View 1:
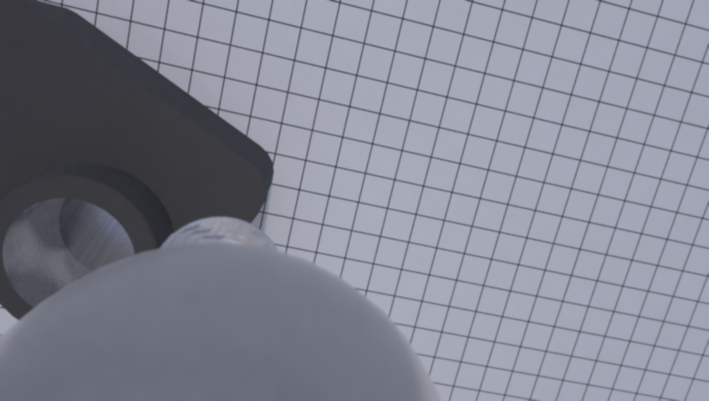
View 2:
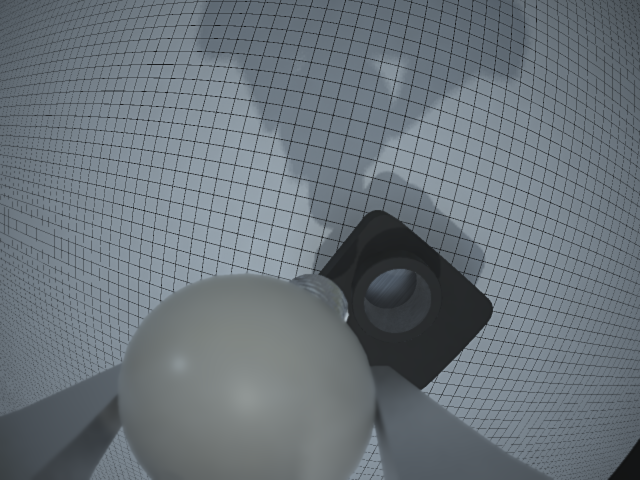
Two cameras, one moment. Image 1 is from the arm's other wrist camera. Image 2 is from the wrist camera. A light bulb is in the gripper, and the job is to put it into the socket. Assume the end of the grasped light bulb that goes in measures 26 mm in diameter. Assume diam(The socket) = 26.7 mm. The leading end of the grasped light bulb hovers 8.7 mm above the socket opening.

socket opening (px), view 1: [69, 260]
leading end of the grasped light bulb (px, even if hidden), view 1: [219, 275]
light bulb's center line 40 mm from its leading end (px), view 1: [214, 395]
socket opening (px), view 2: [398, 302]
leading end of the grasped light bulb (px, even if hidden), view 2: [313, 307]
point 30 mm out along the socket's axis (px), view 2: [414, 337]
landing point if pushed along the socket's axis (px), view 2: [315, 298]
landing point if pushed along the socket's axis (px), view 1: [226, 261]
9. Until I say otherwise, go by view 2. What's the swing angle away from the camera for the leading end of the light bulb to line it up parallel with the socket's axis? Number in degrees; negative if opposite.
-3
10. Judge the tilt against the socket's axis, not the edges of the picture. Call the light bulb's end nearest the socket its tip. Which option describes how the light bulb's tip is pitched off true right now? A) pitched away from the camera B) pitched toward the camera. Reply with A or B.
A
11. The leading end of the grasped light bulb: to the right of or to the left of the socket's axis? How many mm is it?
left, 31.7 mm
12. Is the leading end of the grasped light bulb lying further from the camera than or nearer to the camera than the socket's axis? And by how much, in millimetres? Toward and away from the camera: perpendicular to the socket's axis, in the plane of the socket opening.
nearer, 5.4 mm
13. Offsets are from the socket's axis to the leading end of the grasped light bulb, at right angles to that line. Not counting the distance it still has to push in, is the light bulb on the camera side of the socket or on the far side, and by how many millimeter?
On the camera side, 5.4 mm.
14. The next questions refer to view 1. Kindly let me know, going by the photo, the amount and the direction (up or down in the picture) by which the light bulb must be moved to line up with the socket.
Up, 1.0 mm
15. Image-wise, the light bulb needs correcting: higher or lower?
Higher
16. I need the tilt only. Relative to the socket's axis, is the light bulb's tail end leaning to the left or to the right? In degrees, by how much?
right, 8°
